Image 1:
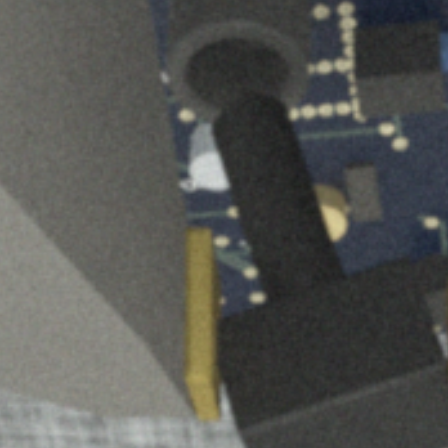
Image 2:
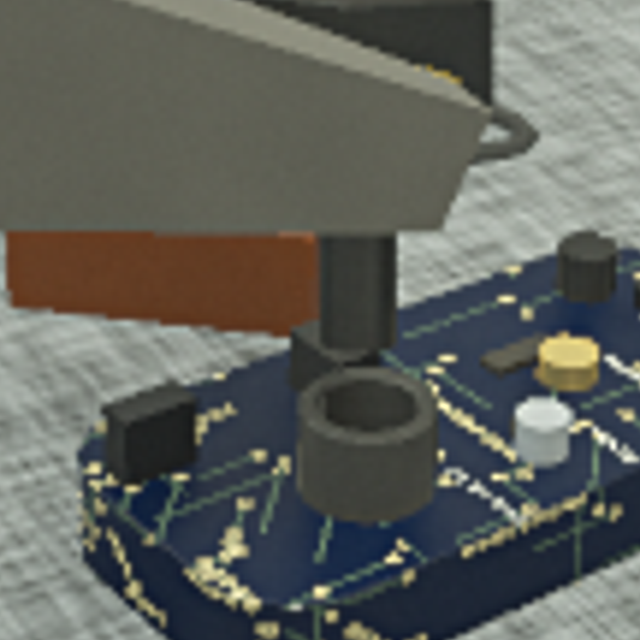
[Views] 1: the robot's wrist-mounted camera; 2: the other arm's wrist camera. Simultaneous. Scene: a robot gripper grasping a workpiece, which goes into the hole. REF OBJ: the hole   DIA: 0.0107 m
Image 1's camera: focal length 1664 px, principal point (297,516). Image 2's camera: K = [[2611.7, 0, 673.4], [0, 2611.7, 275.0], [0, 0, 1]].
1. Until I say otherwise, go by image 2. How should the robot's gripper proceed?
Tilt the workpiece's back end 18 deg to the near side, pivoting on its leading end. Move the workpiece 1.4 mm right. Then slide it straight in.
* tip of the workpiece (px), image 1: (249,121)
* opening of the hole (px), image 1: (237,78)
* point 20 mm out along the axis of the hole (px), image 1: (233,227)
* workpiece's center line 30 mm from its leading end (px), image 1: (334,374)
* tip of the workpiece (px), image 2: (357,343)
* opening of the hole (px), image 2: (369,401)
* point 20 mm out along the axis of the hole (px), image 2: (374,239)
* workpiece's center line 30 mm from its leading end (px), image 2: (360,62)
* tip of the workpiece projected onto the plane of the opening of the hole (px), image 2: (356,397)
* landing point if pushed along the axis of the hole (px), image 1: (250,72)

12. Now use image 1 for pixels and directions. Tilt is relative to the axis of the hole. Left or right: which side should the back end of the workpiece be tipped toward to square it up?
Left

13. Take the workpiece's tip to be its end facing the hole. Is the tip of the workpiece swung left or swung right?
It's swung left.
